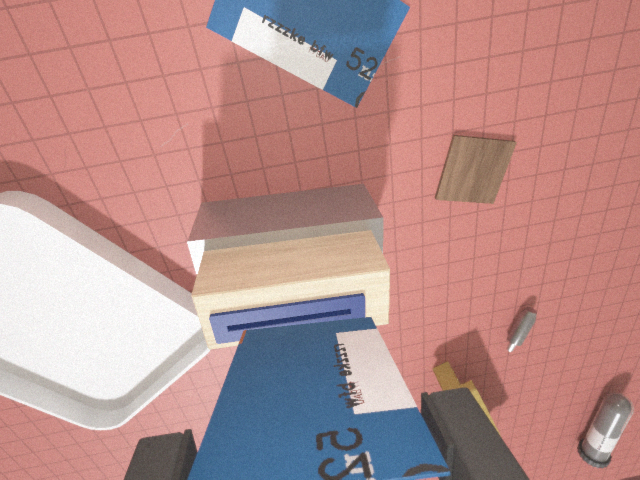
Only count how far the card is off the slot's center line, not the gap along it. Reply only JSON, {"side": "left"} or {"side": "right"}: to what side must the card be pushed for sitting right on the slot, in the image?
{"side": "left"}

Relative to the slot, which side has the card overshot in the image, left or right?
Right

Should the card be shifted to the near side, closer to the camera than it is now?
No

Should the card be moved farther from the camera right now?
Yes

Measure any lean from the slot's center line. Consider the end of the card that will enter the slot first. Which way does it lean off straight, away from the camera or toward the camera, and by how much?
Away from the camera, 21°

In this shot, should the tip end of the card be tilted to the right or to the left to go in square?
It should be tilted to the left.

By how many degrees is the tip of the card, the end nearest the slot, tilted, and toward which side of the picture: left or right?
3° to the right

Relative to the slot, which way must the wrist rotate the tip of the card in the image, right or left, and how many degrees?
Left, 3 degrees
